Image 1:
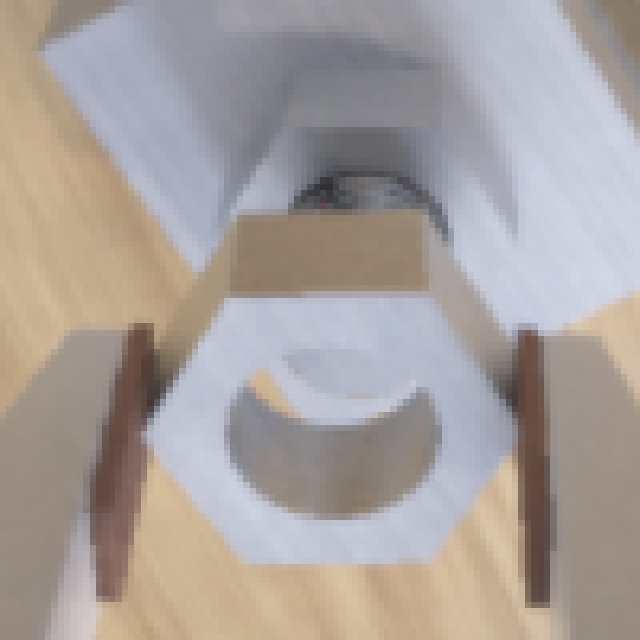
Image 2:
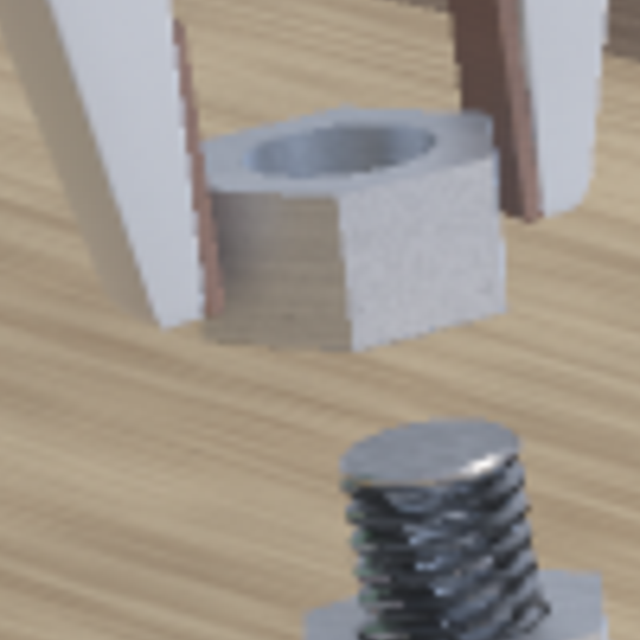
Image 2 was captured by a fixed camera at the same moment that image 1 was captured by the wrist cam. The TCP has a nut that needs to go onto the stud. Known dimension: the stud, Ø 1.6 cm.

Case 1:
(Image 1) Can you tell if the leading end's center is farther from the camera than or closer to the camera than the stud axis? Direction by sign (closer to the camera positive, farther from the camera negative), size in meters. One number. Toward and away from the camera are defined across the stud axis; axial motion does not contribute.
0.0061

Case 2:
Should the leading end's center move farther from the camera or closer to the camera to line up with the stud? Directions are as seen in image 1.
Farther

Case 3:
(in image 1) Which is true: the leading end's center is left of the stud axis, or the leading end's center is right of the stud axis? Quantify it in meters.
0.0021 m left

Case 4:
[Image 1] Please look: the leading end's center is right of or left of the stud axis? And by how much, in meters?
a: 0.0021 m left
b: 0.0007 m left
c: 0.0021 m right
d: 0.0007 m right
a
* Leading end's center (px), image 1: (334, 343)
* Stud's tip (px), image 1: (359, 331)
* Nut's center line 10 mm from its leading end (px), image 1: (333, 409)
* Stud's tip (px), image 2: (428, 447)
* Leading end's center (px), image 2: (356, 304)
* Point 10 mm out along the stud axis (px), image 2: (412, 335)
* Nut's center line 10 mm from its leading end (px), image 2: (344, 191)
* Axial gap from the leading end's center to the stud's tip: 0.0120 m
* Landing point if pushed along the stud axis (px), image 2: (375, 437)
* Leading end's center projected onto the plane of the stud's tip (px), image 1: (339, 271)
